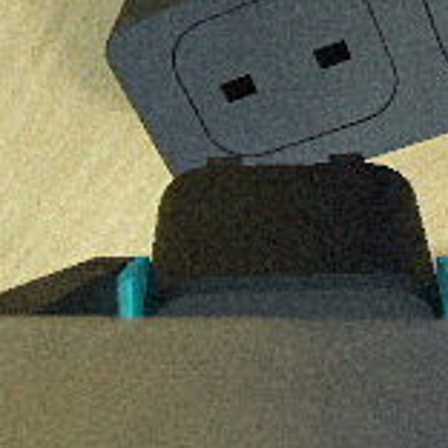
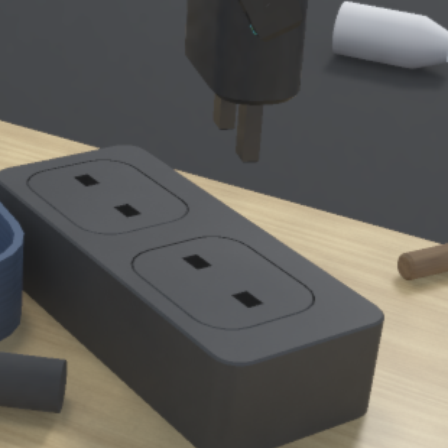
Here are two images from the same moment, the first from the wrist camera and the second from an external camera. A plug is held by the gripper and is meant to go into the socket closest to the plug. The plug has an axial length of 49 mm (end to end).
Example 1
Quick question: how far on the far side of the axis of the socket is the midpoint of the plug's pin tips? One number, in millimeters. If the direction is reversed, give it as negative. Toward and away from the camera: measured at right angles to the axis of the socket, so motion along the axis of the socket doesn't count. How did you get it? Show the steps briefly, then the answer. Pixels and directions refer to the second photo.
The second photo: tip at [234, 141], socket at [221, 280]
The first photo: tip at [285, 162], socket at [285, 71]
Let g be the gap along the axis, d the offset away from the second photo's camera, and s the offset to the right in the second photo
s ≈ -0.5 mm
In the second photo it looks 33.8 mm out along the axis: 0.88 g + 0.48 d = 33.8
In the first photo it looks 1.0 mm across the axis (right is positive): 0.97 d - 0.24 s = 1.0
Solving: g = 37.9 mm, d = 0.9 mm
So: 0.9
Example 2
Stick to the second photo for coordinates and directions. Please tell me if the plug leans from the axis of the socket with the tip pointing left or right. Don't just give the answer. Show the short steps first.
Tip at [234, 141]
30 mm back along its center line: [243, 20]
If it were straight, that would be at [248, 22]
The difference has a component of 4.6 px left
At about 4.32 px/mm, that's 4.6 / 4.32 = 1.1 mm
Its rear end leans asin(1.1 / 30) = 2° that way, so its tip points right
So: Right
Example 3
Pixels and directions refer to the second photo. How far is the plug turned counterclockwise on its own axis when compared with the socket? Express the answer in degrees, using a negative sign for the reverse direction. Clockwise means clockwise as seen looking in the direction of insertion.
-22
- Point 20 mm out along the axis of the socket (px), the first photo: [282, 116]
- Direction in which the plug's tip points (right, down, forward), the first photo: [-0.04, -0.60, 0.80]
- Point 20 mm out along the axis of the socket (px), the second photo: [229, 210]
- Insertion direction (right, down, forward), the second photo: [-0.06, 0.86, 0.51]
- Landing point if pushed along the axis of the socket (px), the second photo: [220, 278]
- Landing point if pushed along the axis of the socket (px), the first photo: [289, 71]
